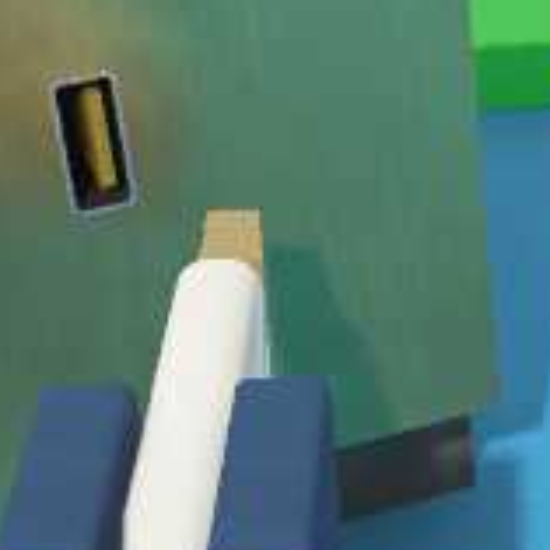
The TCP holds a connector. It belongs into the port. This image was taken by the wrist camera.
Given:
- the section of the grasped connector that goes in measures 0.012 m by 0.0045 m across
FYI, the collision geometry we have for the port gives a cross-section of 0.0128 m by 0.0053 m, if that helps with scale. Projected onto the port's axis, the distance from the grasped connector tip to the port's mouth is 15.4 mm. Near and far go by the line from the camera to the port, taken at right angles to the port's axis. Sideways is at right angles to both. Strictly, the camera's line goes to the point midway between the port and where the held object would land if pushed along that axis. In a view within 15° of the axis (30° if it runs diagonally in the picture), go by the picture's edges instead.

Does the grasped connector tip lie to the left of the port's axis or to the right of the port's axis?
Right
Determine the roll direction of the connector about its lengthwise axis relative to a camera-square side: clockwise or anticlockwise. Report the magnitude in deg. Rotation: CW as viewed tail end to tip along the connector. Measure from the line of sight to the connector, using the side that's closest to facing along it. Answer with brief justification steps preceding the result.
Across its tip, its midline runs from (213, 269) to (264, 268)
Square to the camera, that would run from (214, 264) to (263, 273)
So it's rolled about 14° anticlockwise
So: 14 degrees anticlockwise
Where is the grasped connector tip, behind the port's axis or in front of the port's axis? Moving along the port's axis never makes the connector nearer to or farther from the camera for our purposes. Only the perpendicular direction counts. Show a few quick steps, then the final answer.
Tip at (238, 268), port at (93, 145)
Gap along the axis ≈ 15.4 mm
Pushed straight in, it lands at (195, 199)
Its miss has a component of 97.7 px away from the viewer
Scale that way ≈ 9.66 px/mm
Offset = 97.7 / 9.66 = 10.1 mm
So: Behind
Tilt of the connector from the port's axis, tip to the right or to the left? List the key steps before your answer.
Tip at (238, 268)
30 mm back along its center line: (204, 452)
If it were straight, that would be at (342, 432)
The difference has a component of 127.7 px to the left
At about 12.79 px/mm, that's 127.7 / 12.79 = 10.0 mm
Its tail end leans asin(10.0 / 30) = 19° that way, so its tip points to the right
So: Right
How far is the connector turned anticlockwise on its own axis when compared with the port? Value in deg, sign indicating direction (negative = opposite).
-2
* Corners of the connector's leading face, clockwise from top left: (207, 209), (258, 208), (269, 326), (220, 327)
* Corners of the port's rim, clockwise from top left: (53, 87), (110, 75), (132, 200), (77, 212)
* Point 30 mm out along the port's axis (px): (174, 287)
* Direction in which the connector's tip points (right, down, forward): [-0.03, -0.54, 0.84]
